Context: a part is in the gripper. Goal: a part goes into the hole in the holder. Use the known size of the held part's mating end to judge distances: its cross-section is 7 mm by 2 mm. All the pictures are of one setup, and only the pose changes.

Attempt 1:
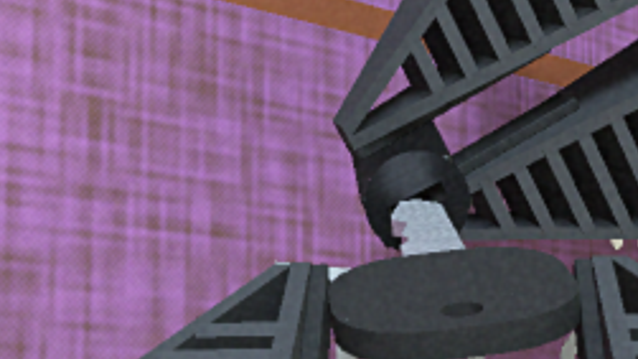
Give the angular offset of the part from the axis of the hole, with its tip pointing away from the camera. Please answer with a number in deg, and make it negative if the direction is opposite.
1
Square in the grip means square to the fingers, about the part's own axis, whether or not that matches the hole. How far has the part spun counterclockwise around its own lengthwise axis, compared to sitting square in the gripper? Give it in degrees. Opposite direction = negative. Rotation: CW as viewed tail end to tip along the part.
3
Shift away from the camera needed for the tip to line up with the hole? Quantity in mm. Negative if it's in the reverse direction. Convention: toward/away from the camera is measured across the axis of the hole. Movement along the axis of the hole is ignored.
0
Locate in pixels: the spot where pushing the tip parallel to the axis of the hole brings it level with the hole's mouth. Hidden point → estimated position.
[408, 206]
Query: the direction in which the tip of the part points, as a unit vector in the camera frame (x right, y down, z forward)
[-0.15, -0.30, 0.94]

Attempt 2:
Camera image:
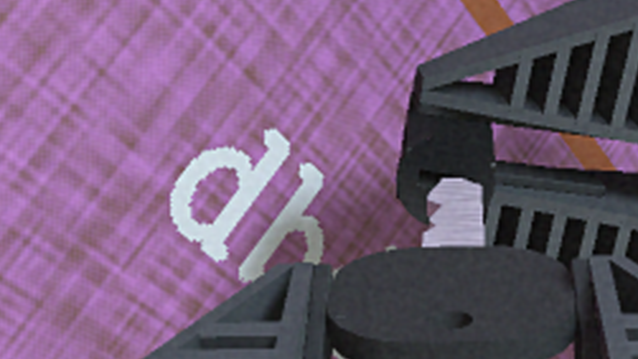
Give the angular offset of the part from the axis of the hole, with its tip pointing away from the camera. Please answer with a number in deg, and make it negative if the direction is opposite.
0
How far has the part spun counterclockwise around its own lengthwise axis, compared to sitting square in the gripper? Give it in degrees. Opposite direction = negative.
0
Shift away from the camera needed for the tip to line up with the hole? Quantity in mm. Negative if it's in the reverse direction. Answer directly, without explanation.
4
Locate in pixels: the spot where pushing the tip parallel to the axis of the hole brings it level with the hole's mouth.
[451, 151]
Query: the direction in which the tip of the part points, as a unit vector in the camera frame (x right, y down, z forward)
[-0.01, -0.38, 0.92]

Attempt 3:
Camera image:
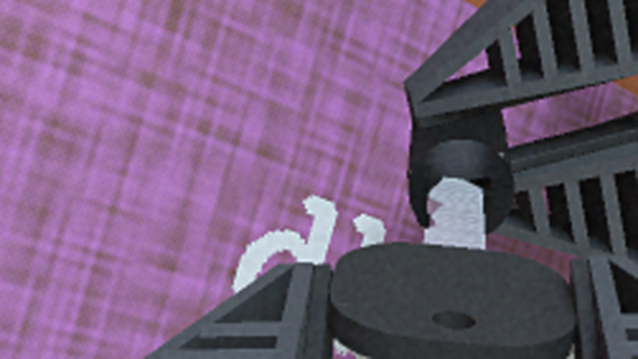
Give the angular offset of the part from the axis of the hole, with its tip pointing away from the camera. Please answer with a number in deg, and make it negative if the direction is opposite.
0
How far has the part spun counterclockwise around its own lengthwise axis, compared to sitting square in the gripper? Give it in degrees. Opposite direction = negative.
-7
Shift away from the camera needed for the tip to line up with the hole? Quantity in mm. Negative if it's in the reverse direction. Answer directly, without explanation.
1
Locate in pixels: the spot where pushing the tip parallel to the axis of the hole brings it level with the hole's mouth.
[451, 184]
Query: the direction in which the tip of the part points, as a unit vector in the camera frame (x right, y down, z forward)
[-0.01, -0.38, 0.92]
